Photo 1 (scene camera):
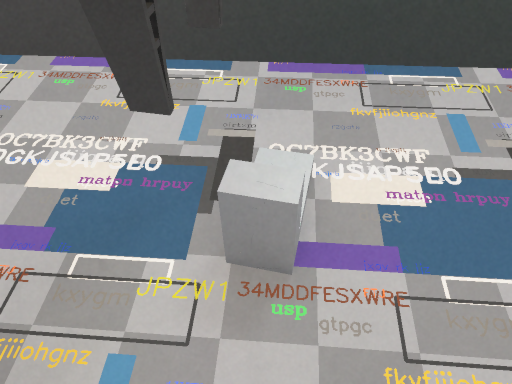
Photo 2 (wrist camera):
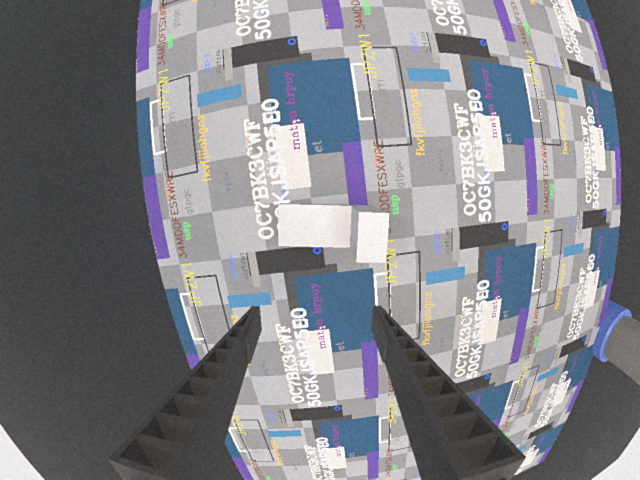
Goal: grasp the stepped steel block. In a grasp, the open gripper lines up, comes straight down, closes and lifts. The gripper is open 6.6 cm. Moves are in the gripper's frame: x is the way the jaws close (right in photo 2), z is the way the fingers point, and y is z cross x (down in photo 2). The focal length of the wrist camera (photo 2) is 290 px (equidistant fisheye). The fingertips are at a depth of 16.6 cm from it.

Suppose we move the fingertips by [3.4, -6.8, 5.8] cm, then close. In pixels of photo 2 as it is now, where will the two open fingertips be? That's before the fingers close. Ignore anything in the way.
[317, 194] and [405, 196]

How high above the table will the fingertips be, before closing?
2.3 cm

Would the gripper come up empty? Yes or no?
Yes
